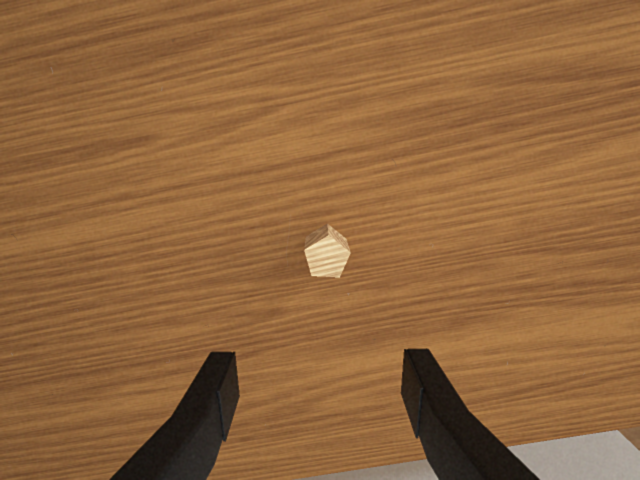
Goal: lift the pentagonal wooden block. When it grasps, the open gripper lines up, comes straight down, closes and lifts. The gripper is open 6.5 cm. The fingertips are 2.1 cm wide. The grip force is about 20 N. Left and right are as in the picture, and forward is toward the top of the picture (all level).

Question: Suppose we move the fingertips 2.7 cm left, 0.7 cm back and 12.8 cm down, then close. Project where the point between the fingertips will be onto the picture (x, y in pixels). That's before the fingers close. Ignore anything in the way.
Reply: (284, 269)

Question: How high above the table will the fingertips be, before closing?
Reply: 2.0 cm

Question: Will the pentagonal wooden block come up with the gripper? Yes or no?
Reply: No

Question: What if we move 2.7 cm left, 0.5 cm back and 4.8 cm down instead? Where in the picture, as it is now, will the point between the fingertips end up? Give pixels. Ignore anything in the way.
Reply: (268, 320)

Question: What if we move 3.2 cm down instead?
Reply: (319, 328)
